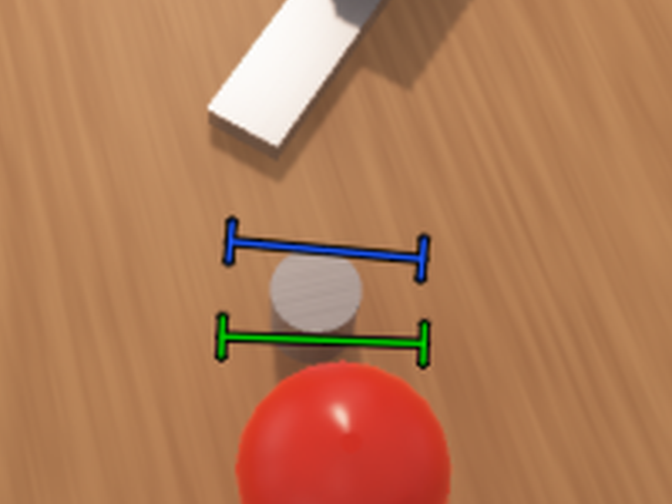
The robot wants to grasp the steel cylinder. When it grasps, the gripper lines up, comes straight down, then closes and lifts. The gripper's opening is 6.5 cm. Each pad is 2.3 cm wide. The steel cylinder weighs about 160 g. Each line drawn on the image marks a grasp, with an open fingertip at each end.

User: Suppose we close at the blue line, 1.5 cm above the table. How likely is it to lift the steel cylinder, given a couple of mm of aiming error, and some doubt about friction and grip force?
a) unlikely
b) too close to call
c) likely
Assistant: a
